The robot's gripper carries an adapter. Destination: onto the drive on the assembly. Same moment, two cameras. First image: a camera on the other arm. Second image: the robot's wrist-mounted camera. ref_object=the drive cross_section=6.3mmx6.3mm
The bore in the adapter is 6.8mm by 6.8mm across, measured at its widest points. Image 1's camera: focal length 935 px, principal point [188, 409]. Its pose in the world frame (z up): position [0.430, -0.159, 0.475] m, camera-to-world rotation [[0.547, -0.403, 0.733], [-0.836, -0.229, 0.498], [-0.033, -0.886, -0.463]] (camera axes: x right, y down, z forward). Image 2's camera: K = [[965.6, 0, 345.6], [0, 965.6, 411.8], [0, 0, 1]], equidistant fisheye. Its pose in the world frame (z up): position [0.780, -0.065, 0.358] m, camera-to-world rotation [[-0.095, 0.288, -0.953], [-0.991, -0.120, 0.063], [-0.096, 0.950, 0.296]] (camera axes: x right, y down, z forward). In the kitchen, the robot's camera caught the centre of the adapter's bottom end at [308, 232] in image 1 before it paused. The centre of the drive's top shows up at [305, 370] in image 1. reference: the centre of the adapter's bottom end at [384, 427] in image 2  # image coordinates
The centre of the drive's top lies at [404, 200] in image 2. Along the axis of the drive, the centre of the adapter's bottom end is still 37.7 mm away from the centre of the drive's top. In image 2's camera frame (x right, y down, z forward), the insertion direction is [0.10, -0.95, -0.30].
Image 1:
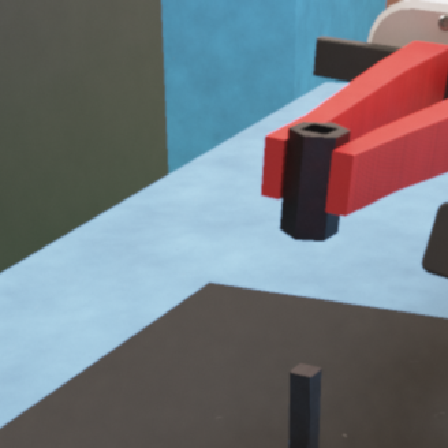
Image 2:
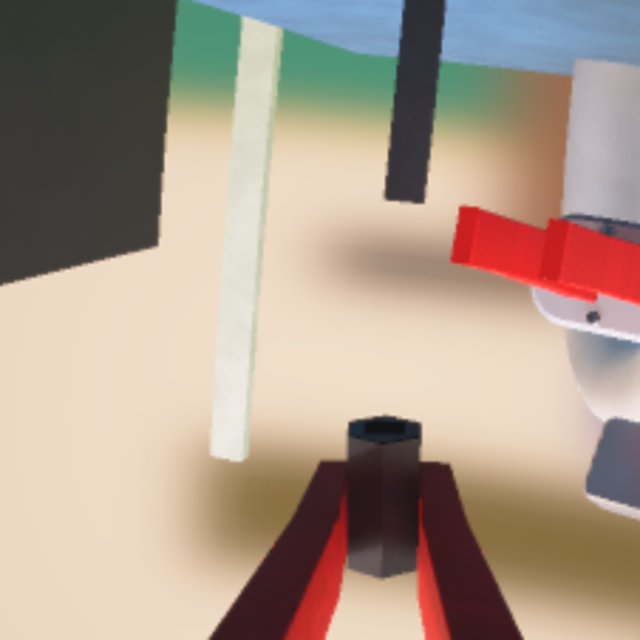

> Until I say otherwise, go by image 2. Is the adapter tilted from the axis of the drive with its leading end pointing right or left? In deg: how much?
Left, 6 degrees

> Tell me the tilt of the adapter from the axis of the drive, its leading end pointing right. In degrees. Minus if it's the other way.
-6

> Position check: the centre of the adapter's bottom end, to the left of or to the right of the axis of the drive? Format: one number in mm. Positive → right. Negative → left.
+0.9

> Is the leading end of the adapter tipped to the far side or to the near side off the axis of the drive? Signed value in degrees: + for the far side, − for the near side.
-2

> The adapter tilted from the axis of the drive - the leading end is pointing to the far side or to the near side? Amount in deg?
Near side, 2 degrees

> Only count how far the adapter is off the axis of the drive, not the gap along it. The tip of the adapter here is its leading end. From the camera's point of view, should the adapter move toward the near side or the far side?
Toward the near side.

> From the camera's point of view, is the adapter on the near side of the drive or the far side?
The far side.

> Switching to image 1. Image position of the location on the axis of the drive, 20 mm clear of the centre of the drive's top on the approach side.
[307, 298]

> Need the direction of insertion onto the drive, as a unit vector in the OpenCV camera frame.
[0.03, 0.89, 0.46]

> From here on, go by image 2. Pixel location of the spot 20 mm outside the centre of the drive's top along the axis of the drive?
[390, 325]

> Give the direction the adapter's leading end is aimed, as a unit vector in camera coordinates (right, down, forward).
[0.00, -0.95, -0.32]

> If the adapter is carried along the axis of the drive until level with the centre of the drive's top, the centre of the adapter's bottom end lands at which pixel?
[409, 200]

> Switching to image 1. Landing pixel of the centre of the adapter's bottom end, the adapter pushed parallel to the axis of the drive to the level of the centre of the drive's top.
[304, 373]
